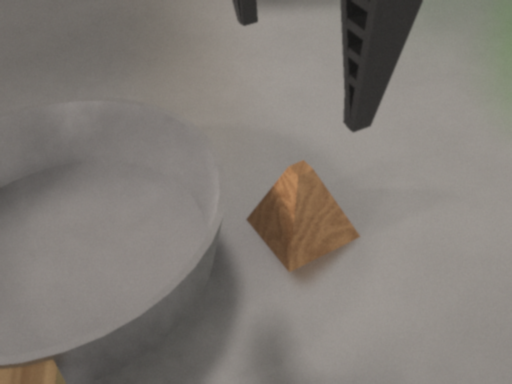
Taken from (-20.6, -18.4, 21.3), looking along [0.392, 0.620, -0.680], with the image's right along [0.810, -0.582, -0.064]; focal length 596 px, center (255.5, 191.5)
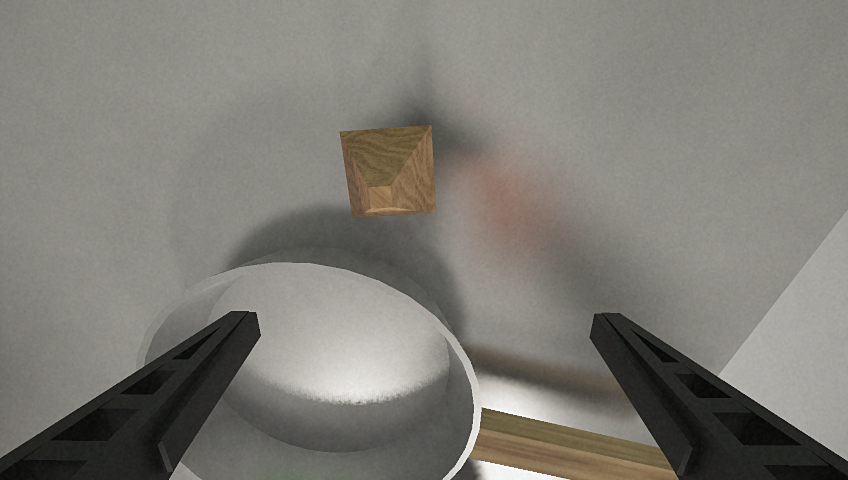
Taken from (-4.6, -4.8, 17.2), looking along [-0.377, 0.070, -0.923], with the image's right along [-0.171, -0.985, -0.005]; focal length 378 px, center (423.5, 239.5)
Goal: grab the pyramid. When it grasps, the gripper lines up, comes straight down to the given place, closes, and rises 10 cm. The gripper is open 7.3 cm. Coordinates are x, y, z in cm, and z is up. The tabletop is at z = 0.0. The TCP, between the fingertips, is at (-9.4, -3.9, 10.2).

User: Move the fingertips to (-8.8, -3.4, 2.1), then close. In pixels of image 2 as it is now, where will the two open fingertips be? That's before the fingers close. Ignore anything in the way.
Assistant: (322, 197) and (498, 198)

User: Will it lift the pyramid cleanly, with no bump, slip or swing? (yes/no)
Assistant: yes

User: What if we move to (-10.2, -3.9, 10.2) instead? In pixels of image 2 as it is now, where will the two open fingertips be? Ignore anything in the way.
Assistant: (270, 351) and (591, 353)

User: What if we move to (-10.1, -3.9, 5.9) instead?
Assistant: (319, 264) and (538, 265)
